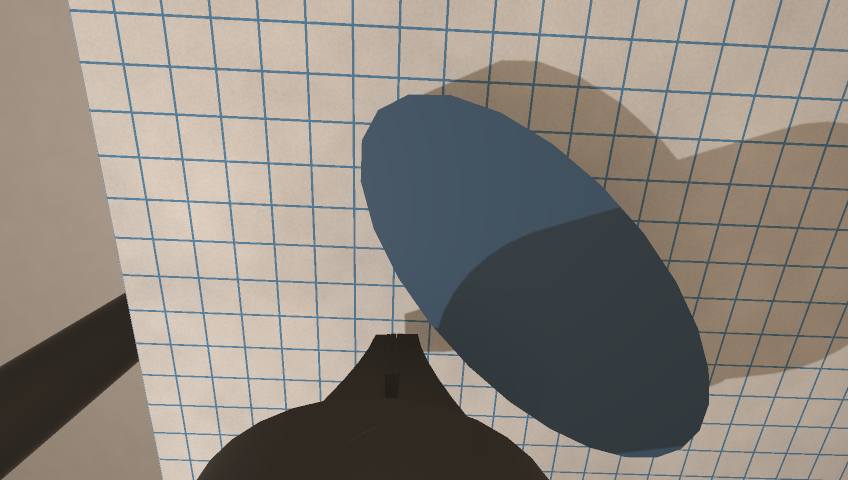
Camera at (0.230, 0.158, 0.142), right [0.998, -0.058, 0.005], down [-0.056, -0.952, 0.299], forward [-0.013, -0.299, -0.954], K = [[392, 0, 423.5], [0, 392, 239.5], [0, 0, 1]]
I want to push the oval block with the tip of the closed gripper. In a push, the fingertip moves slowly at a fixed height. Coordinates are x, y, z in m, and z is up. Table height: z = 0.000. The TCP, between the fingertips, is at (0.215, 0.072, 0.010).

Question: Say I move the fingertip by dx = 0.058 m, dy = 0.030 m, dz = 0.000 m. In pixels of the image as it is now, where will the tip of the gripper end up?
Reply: (552, 271)

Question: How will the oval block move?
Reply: It slides along with almost no turn.
